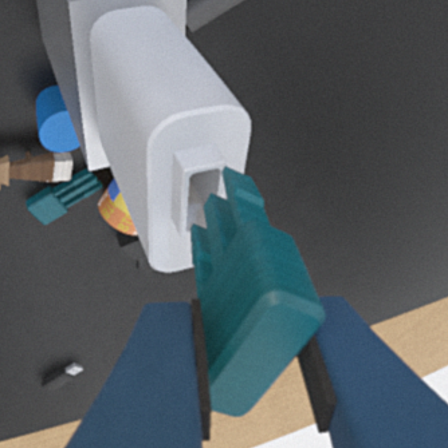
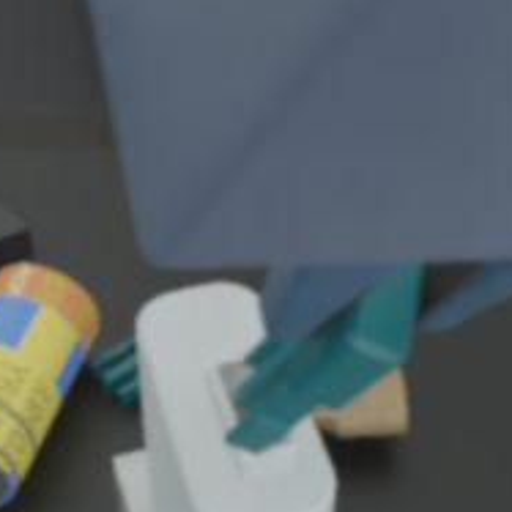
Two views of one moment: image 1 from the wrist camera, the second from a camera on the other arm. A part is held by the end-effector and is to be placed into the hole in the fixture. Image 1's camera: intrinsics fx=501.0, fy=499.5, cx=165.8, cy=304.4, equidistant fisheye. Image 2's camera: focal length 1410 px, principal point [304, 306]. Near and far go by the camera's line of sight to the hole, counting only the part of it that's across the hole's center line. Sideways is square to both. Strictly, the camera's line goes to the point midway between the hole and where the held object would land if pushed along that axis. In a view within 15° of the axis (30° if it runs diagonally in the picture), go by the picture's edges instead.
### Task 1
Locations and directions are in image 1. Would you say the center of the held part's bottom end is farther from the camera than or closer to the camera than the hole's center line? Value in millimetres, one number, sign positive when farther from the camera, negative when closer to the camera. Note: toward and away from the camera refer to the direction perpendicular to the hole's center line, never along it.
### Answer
-3
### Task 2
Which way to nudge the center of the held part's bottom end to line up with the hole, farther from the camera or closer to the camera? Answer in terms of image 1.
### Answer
Farther
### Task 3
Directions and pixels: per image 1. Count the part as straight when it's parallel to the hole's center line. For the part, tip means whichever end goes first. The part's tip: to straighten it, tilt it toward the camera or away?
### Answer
Toward, by 26°.
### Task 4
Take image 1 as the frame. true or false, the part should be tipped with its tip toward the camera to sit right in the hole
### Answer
true
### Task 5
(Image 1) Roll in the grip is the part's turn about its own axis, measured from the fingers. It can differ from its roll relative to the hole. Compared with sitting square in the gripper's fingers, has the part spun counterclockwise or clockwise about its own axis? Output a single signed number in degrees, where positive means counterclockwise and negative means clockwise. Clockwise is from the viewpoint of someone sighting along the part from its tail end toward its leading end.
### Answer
-27
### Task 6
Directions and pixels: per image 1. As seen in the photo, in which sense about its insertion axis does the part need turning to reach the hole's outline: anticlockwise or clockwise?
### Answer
anticlockwise
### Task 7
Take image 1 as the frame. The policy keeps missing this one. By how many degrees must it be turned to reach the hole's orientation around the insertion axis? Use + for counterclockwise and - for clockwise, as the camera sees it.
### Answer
27°
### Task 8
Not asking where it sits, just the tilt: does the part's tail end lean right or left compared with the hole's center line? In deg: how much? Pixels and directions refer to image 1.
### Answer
Left, 8 degrees
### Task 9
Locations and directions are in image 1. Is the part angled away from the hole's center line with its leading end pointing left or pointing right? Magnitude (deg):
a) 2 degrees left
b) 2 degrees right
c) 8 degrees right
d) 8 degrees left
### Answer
c
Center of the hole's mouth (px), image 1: [202, 202]
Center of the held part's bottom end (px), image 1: [220, 204]
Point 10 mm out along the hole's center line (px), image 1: [221, 238]
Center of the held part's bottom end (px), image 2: [251, 404]
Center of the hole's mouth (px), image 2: [251, 402]
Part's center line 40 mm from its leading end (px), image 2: [378, 293]
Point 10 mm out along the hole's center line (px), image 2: [251, 361]
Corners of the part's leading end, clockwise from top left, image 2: [244, 354], [279, 368], [258, 456], [222, 442]
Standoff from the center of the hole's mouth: 5 mm
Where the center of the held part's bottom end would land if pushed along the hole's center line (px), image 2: [251, 425]
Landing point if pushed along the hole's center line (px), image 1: [209, 186]
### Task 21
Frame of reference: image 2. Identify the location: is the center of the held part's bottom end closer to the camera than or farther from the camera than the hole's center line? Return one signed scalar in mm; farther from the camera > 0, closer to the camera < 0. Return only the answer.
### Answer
-4
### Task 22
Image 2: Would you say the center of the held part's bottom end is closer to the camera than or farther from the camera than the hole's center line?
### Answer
Closer
